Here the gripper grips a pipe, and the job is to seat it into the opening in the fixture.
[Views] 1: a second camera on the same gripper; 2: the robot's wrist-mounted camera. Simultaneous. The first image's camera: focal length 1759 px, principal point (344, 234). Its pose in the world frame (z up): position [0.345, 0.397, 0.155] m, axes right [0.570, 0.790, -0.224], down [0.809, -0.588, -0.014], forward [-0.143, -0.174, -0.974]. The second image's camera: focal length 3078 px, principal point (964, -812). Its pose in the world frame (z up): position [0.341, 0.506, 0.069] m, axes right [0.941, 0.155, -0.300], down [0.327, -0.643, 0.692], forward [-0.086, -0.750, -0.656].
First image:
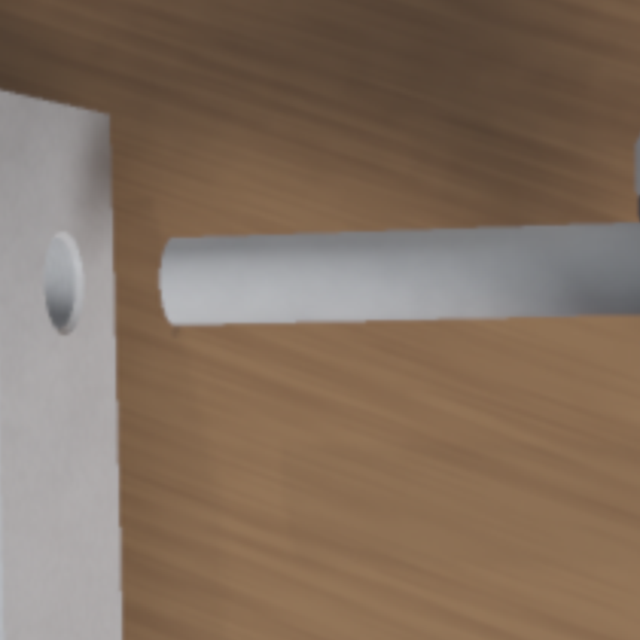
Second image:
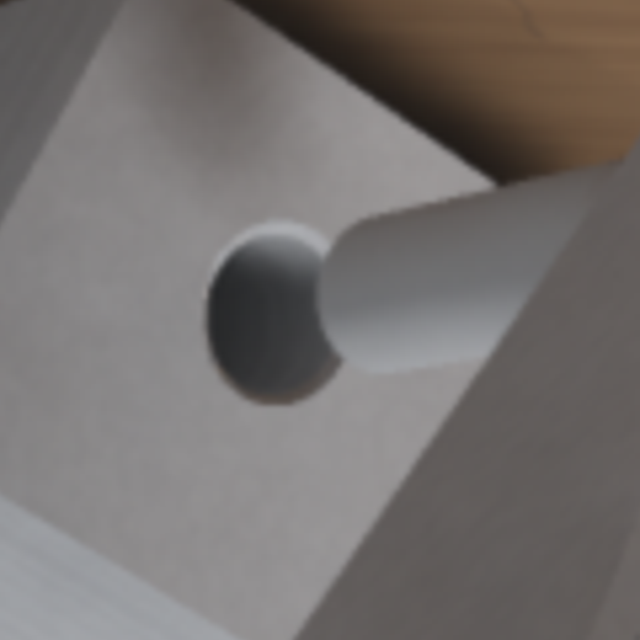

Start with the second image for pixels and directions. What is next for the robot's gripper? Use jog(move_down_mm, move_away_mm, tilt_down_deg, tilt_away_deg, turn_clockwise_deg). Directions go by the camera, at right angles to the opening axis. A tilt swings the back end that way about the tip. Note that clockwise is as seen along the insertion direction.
jog(-0.1, 0.0, 0, 0, 0)
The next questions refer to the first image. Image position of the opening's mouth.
(64, 283)
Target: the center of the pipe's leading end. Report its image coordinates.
(174, 281)
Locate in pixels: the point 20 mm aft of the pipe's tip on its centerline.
(415, 274)
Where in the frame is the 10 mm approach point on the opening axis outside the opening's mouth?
(179, 280)
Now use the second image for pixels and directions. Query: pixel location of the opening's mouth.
(279, 312)
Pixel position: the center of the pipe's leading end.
(383, 293)
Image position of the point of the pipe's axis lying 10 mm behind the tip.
(500, 270)
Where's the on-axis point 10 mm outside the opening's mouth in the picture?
(387, 290)
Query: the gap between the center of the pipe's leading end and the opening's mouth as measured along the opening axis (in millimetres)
9.6 mm
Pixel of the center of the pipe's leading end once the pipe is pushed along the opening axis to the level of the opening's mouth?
(279, 314)
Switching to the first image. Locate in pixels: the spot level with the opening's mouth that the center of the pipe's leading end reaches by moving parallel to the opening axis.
(64, 284)
